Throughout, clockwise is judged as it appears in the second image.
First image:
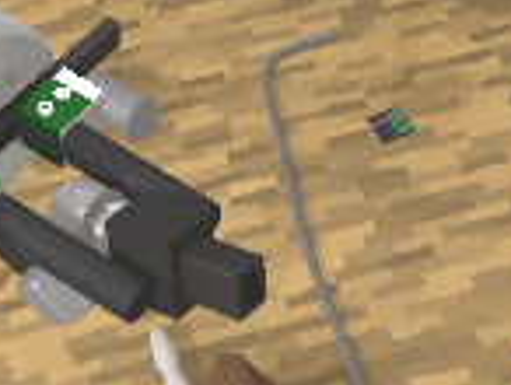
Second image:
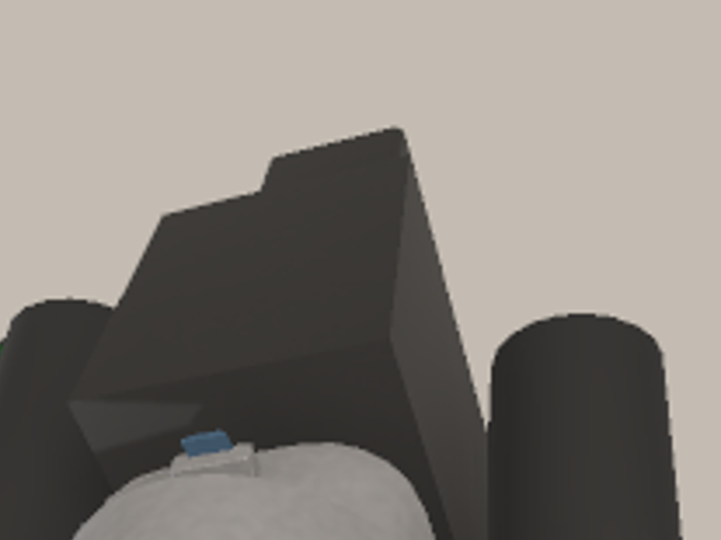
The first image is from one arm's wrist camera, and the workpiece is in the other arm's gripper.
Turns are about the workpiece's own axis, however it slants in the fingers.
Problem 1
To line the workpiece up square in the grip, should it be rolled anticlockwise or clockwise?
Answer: clockwise
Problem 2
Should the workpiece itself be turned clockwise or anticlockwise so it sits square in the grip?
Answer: clockwise
